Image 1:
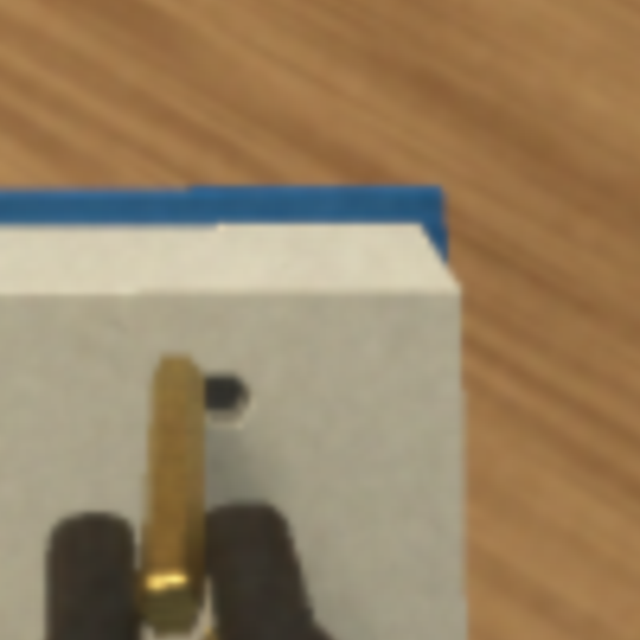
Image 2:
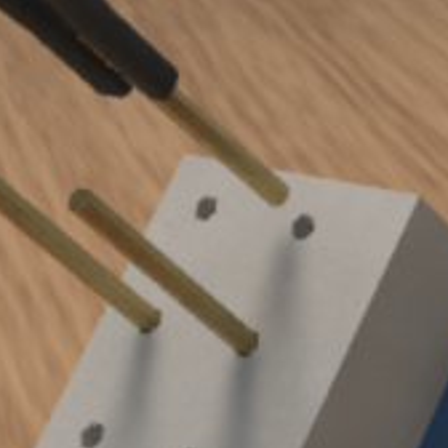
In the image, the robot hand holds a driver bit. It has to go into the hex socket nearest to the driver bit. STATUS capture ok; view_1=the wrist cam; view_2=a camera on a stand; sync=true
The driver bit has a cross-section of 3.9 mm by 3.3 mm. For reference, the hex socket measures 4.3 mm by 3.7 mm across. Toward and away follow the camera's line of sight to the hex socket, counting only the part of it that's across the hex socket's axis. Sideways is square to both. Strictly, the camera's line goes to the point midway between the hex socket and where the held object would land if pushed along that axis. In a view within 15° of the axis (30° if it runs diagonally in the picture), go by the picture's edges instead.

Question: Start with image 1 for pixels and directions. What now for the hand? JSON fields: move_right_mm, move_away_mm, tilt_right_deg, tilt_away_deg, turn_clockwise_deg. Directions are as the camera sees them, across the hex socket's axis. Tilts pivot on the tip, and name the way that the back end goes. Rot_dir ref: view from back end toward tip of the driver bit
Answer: {"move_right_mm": 2.9, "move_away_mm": 3.3, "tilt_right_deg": 3, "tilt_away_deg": 0, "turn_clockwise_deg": 8}
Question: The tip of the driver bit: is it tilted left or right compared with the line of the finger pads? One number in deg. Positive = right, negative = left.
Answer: 3
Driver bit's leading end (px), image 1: (177, 376)
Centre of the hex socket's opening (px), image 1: (223, 401)
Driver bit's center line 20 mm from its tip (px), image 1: (175, 461)
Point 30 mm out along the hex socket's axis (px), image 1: (253, 537)
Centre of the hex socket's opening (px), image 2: (302, 227)
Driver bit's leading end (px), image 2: (280, 196)
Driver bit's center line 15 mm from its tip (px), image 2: (220, 144)
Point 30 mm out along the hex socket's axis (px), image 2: (187, 121)
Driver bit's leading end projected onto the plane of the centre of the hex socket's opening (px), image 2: (292, 207)
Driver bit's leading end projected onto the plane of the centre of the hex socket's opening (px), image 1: (175, 364)
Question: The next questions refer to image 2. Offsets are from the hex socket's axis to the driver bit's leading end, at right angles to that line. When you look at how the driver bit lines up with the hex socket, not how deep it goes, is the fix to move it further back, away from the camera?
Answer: No
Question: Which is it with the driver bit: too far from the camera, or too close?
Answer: Too far from the camera, 4.3 mm.
